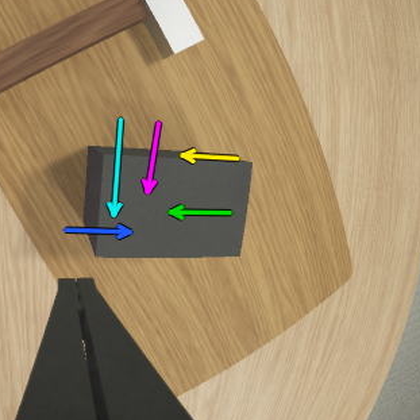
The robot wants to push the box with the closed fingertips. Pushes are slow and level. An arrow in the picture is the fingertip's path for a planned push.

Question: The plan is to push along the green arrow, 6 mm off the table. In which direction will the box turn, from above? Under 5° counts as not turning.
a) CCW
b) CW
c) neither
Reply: b
